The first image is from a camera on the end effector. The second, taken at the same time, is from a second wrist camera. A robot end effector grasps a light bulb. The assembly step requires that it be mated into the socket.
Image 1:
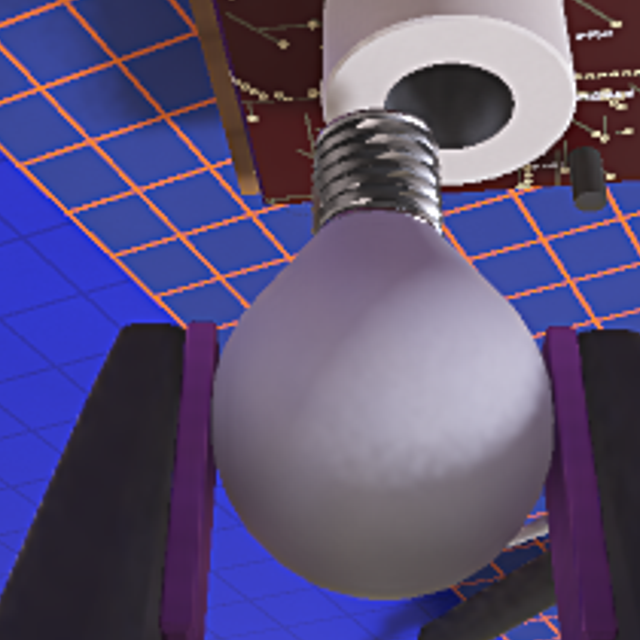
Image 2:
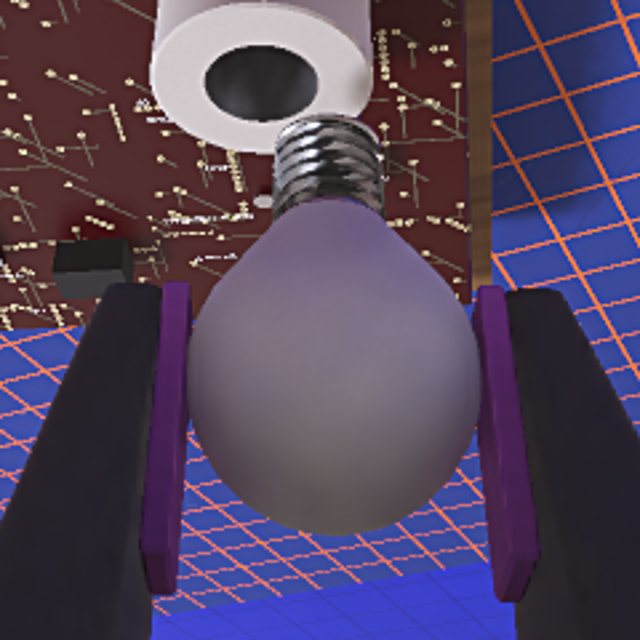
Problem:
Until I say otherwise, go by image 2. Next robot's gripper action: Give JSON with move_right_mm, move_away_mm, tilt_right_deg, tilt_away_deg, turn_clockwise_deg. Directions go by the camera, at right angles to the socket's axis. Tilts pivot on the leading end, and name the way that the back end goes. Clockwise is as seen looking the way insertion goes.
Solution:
{"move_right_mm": -7.4, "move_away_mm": -2.3, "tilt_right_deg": 0, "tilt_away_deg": 1, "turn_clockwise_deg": 0}
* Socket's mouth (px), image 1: (448,107)
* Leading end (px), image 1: (375,145)
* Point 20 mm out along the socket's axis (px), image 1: (460,276)
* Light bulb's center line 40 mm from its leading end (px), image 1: (383,566)
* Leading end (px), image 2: (327,146)
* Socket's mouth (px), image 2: (261,84)
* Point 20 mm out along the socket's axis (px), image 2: (256,232)
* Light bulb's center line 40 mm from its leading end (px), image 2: (335,505)
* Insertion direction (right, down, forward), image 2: [0.02, -0.71, 0.71]
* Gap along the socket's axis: 6.9 mm
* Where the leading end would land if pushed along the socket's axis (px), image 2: (326,98)
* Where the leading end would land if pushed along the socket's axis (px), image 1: (374,91)
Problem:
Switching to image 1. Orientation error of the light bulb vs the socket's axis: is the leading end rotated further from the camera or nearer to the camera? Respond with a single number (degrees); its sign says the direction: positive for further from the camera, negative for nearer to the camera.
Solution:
-1
